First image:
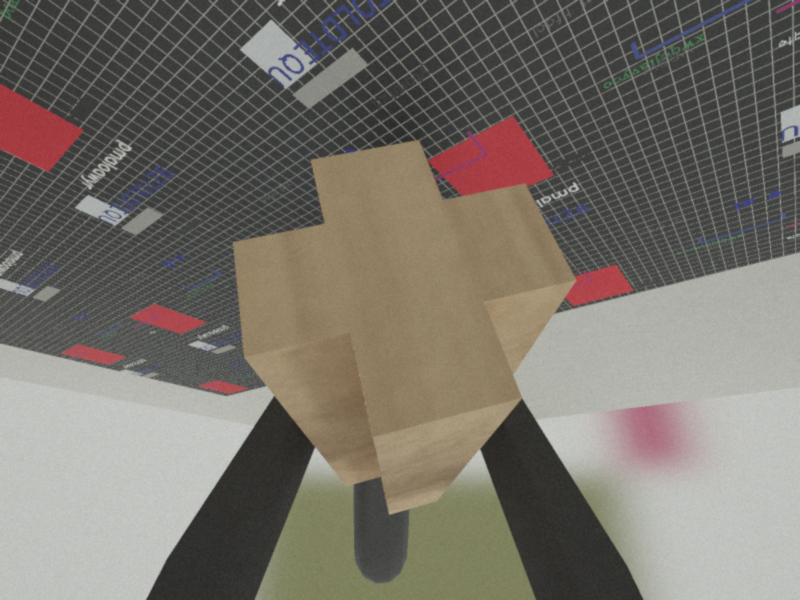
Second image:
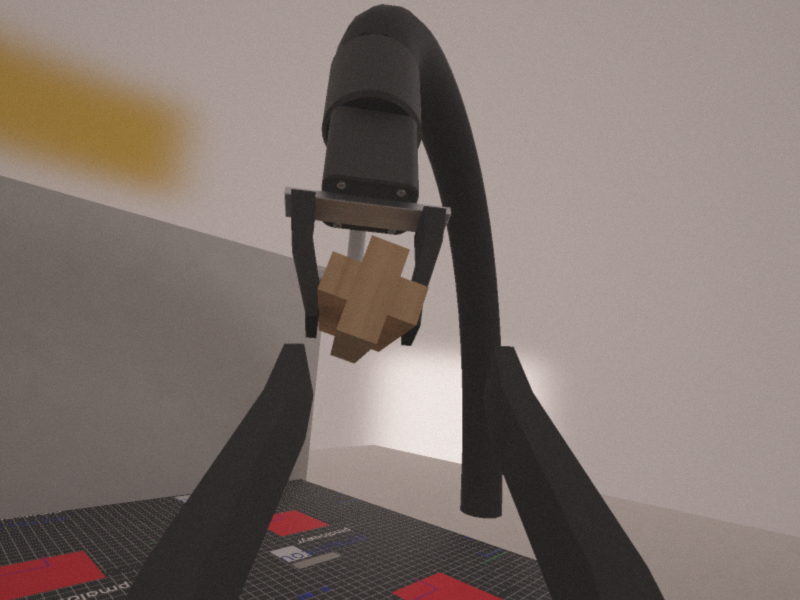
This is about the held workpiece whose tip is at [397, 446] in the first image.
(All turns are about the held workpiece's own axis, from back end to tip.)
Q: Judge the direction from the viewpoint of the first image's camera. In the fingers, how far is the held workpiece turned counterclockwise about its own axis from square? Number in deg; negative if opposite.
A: 15

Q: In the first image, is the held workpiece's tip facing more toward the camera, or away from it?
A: Away

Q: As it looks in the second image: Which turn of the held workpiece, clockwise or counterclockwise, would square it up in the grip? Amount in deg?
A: Counterclockwise, 15 degrees

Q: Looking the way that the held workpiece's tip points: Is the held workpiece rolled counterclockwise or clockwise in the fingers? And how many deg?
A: Counterclockwise, 15 degrees

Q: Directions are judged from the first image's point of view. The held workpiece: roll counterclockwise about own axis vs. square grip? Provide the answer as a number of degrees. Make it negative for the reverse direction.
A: 15

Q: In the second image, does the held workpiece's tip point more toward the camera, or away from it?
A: Toward
